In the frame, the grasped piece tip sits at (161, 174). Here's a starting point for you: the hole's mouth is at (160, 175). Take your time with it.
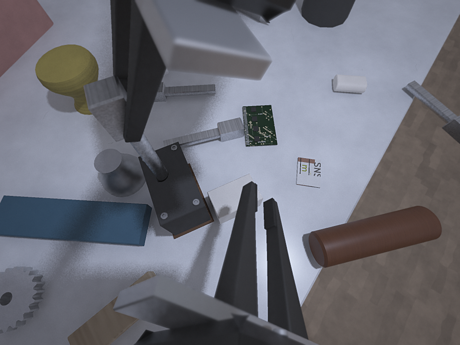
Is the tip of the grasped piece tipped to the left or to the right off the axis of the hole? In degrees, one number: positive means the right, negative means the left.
0.6
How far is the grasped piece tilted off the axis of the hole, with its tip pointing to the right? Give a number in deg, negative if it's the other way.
0.6
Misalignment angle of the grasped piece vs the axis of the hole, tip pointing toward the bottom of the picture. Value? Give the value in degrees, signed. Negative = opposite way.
2.1
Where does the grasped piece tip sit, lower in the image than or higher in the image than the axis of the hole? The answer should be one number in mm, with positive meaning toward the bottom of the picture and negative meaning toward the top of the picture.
-1
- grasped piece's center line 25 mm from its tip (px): (150, 159)
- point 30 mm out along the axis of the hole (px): (147, 158)
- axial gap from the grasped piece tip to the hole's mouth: 0 mm
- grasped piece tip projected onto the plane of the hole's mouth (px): (161, 174)
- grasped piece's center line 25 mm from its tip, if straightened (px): (150, 160)
